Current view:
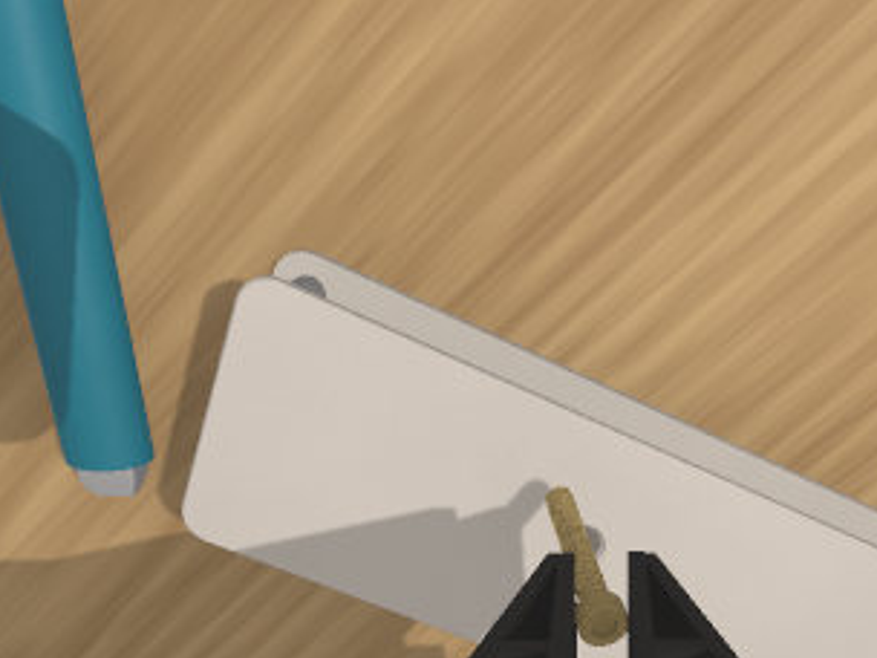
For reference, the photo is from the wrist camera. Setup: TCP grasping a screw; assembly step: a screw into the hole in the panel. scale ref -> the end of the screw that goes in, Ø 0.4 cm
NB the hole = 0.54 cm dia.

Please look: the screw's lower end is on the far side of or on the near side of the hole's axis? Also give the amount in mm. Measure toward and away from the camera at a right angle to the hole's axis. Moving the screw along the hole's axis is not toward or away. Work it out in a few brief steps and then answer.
Tip at (558, 497), hole at (582, 545)
Gap along the axis ≈ 6.2 mm
Pushed straight in, it lands at (560, 480)
Its miss has a component of 63.9 px to the near side
Scale that way ≈ 6.11 px/mm
Offset = 63.9 / 6.11 = 10.5 mm
Answer: Near side, 10.5 mm
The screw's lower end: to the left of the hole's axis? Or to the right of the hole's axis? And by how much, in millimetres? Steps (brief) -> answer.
Tip at (558, 497), hole at (582, 545)
Gap along the axis ≈ 6.2 mm
Pushed straight in, it lands at (560, 480)
Its miss has a component of 25.0 px left
Scale that way ≈ 6.7 px/mm
Offset = 25.0 / 6.7 = 3.7 mm
Answer: Left, 3.7 mm
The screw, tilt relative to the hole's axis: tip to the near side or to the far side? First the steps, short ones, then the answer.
Tip at (558, 497)
20 mm back along its center line: (588, 581)
If it were straight, that would be at (554, 564)
The difference has a component of 17.3 px to the far side
At about 7.09 px/mm, that's 17.3 / 7.09 = 2.4 mm
Its tail end leans asin(2.4 / 20) = 7° that way, so its tip points to the near side
Answer: Near side
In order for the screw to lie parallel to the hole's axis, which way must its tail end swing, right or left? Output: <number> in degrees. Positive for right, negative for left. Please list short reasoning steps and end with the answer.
Tip at (558, 497)
20 mm back along its center line: (588, 581)
If it were straight, that would be at (554, 564)
The difference has a component of 34.7 px right
At about 8.07 px/mm, that's 34.7 / 8.07 = 4.3 mm
Its tail end leans asin(4.3 / 20) = 12° that way, so its tip points left
Answer: -12
